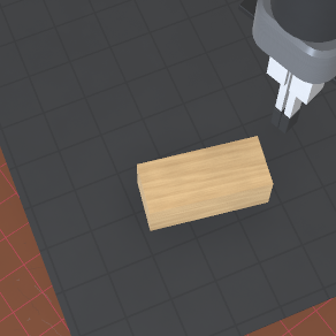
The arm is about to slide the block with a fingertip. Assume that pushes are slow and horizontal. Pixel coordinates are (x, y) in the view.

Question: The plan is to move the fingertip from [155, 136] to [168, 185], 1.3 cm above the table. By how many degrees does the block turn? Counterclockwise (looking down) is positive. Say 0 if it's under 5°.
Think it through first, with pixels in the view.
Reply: In the view, it goes mostly down.
The center of mass is at [203, 183].
The push's line passes left of the center of mass.
Pushing down, left of the center of mass, turns it counterclockwise.
Answer: 21
